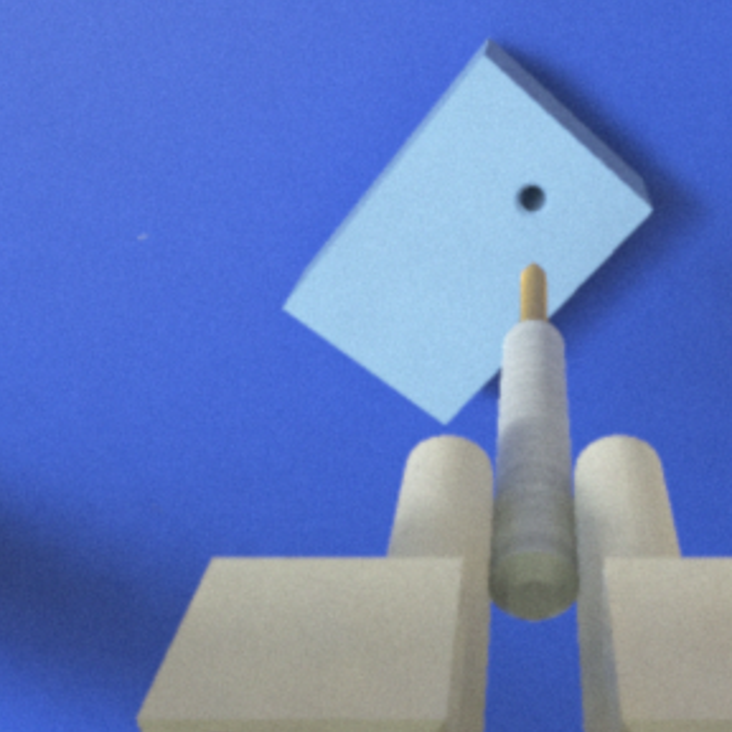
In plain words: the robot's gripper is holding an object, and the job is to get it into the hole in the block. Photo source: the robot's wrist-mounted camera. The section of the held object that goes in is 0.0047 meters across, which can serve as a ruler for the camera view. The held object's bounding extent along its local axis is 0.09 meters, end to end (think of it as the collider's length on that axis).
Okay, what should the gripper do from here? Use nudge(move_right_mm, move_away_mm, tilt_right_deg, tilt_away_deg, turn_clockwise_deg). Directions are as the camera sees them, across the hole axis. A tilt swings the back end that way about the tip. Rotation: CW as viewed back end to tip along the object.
nudge(-0.2, -0.4, 0, 0, 0)
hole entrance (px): (532, 200)
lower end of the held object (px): (533, 263)
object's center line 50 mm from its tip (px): (533, 397)
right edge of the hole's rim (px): (546, 200)
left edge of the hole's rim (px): (519, 200)
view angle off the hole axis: 17 degrees
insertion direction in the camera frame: [0.00, -0.52, 0.85]
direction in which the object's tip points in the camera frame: [0.00, -0.52, 0.85]
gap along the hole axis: 36.6 mm
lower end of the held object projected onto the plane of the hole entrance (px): (533, 202)
